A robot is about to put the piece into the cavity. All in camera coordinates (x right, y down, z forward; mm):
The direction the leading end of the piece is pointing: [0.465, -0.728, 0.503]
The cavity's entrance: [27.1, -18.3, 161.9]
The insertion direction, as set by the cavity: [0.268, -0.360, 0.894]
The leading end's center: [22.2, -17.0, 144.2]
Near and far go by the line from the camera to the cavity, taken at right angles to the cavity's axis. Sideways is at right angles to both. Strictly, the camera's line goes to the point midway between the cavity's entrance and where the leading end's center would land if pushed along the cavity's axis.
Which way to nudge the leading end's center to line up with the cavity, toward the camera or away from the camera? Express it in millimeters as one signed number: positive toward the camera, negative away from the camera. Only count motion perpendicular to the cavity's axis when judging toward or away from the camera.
-5.1
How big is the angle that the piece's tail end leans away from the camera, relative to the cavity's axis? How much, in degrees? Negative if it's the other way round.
33
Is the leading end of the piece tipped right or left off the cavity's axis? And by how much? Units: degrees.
3° right
